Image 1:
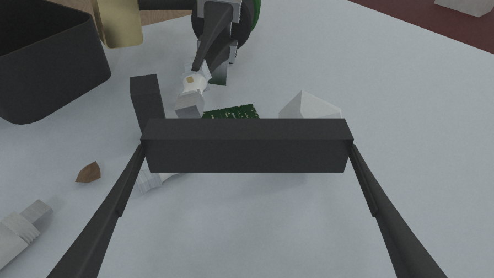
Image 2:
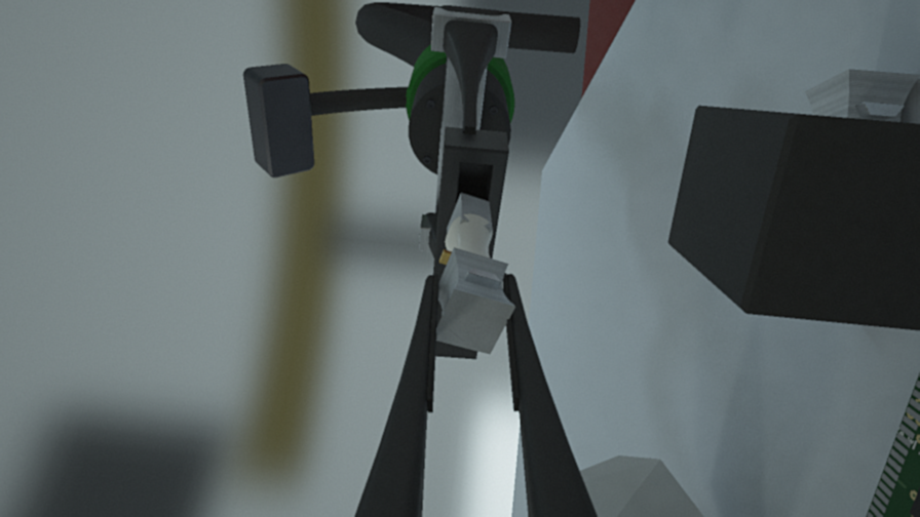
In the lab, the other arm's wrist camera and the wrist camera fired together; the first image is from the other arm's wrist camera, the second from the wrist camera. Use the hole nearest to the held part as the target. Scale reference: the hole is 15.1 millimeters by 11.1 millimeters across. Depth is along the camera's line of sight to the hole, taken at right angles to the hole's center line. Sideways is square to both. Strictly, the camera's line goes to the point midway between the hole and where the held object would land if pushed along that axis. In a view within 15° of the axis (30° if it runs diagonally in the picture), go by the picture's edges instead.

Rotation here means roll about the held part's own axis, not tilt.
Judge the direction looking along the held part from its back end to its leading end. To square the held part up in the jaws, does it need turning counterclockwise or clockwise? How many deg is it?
counterclockwise, 21 degrees
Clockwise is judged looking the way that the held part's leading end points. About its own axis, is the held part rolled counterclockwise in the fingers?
no
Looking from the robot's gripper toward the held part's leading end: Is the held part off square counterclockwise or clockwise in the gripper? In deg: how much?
clockwise, 21 degrees
